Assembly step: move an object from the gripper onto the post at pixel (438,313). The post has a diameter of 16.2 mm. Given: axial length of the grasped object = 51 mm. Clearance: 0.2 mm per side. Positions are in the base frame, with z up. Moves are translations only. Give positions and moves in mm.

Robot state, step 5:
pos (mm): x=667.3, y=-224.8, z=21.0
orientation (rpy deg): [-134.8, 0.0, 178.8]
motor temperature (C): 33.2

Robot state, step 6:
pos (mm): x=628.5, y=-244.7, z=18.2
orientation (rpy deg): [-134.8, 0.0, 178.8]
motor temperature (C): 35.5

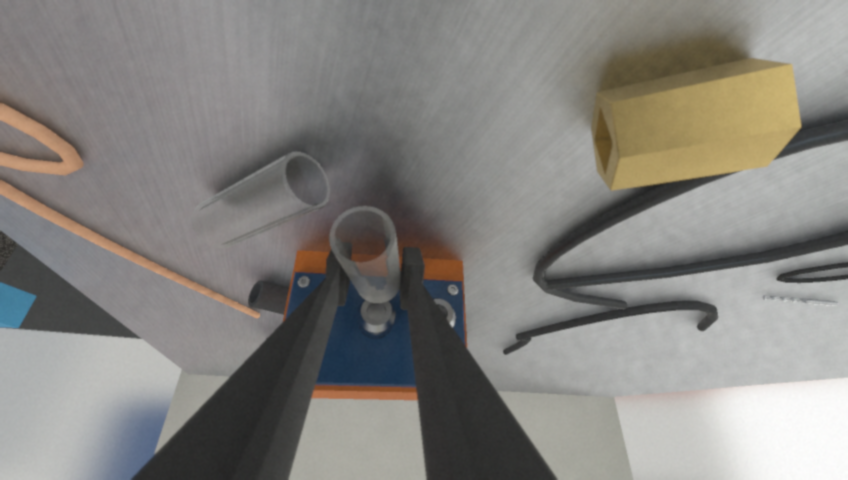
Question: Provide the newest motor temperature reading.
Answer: 35.5 C

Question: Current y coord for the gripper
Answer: -244.7

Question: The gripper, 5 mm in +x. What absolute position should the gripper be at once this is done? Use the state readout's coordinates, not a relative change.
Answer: x=633.5, y=-244.7, z=18.2
